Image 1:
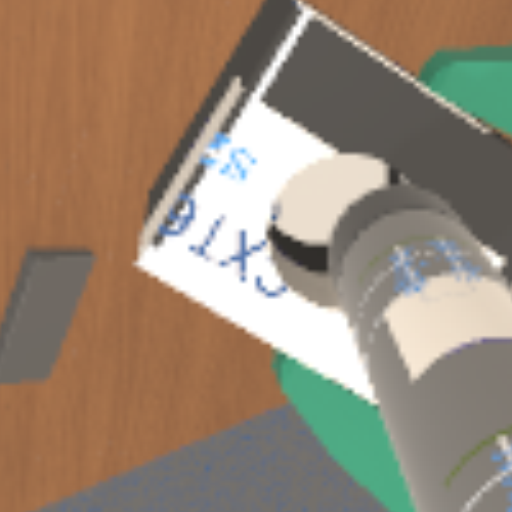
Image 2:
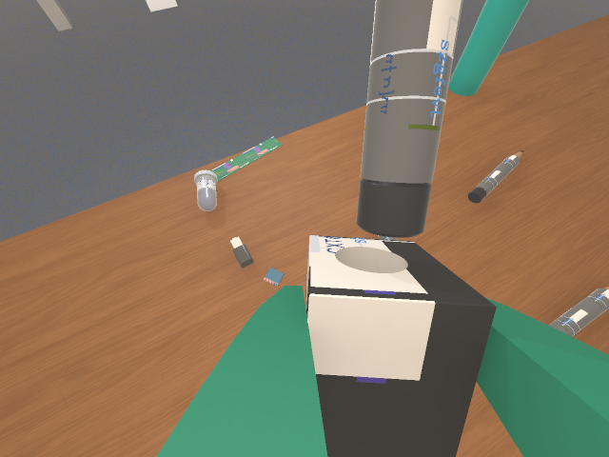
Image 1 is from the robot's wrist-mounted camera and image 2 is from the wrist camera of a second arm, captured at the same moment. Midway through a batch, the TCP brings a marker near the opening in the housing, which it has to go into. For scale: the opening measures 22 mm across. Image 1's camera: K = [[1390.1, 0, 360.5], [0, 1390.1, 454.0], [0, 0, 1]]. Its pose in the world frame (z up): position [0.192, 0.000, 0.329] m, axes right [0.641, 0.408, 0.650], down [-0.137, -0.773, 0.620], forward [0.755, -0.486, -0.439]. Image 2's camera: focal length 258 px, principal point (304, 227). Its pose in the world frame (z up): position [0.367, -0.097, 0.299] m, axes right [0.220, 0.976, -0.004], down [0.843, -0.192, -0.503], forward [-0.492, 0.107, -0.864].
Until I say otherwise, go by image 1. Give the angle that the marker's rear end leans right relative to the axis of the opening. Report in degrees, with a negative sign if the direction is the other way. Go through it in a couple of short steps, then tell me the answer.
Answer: Leading end at (396, 252)
50 mm back along its center line: (471, 390)
If it were straight, that would be at (463, 369)
The difference has a component of 7.8 px right
At about 10.03 px/mm, that's 7.8 / 10.03 = 0.8 mm
Its rear end leans asin(0.8 / 50) = 1° that way, so its leading end points left
Answer: 1
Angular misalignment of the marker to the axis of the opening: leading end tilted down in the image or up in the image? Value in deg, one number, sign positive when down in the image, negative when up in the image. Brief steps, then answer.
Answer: Leading end at (396, 252)
50 mm back along its center line: (471, 390)
If it were straight, that would be at (463, 369)
The difference has a component of 20.9 px down in the image
At about 9.66 px/mm, that's 20.9 / 9.66 = 2.2 mm
Its rear end leans asin(2.2 / 50) = 3° that way, so its leading end points up in the image
Answer: -3
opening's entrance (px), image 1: (346, 233)
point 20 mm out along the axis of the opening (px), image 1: (362, 268)
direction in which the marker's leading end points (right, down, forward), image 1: [-0.12, -0.40, 0.91]
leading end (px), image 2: (388, 228)
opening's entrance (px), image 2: (370, 258)
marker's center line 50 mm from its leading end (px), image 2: (415, 18)
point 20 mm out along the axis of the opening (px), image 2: (378, 194)
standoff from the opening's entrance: 11.1 mm
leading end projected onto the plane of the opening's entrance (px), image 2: (383, 264)
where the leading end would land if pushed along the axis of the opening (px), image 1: (385, 234)
